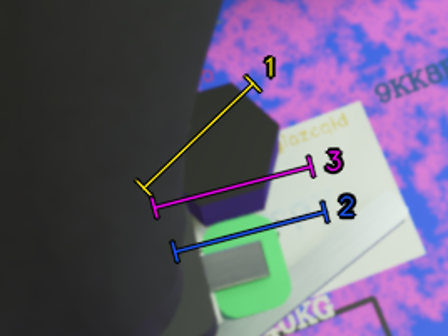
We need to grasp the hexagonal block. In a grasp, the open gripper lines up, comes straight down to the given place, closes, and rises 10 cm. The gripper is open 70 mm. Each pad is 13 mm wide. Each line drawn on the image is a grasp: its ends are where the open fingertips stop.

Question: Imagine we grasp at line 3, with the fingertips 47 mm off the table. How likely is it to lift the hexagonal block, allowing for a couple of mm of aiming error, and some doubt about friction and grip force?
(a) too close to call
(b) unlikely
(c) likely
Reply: b
